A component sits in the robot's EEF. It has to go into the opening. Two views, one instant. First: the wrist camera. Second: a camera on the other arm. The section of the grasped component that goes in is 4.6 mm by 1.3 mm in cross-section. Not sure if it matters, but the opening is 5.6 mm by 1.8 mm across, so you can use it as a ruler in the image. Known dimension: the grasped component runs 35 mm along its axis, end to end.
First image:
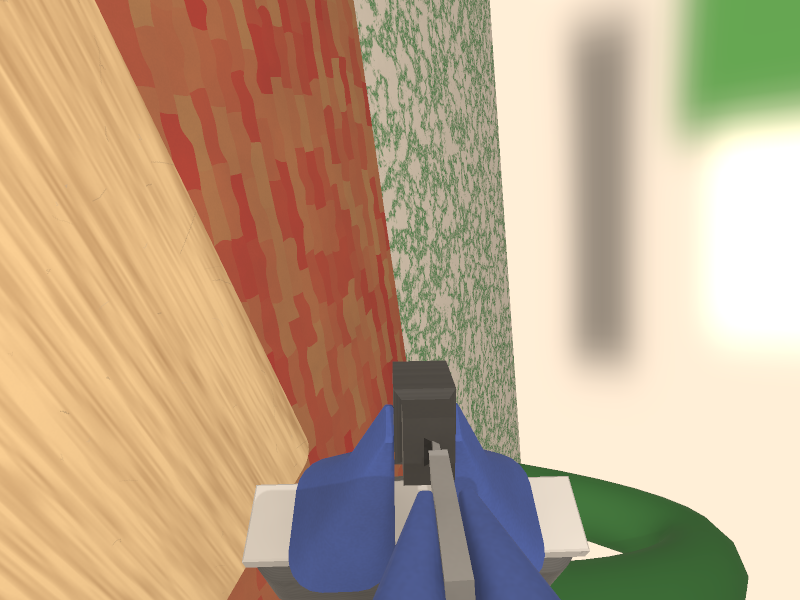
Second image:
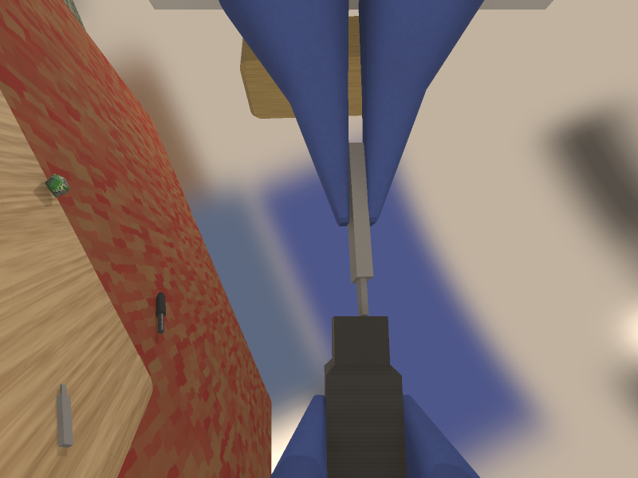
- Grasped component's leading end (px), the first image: (436, 452)
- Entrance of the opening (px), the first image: (429, 452)
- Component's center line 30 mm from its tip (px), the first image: (456, 581)
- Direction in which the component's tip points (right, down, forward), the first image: [0.00, -0.14, 0.99]
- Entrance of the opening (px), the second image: (357, 317)
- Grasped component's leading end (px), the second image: (363, 315)
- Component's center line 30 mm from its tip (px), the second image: (354, 170)
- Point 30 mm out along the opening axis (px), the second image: (353, 168)
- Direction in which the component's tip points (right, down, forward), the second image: [0.03, 0.95, -0.30]
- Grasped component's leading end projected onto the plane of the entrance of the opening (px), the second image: (363, 317)
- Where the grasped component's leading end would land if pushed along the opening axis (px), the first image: (436, 451)

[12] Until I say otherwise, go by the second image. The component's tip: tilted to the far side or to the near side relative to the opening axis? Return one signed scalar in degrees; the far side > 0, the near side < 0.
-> -3

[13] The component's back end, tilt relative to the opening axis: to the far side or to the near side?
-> Far side

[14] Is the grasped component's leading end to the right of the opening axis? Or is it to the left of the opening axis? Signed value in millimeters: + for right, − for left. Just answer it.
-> 1

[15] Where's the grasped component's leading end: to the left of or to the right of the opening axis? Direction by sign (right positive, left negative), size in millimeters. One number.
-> 1

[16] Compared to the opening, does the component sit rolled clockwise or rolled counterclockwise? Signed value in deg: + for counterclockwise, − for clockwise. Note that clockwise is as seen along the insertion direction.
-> 3

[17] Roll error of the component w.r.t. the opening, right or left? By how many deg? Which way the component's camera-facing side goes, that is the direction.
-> Right, 3 degrees

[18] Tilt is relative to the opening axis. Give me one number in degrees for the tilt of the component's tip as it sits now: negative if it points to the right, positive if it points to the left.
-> -2°

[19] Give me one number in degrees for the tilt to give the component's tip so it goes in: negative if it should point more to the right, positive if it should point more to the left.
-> +2°

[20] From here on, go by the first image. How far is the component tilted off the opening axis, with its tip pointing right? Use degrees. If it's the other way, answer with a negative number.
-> 1
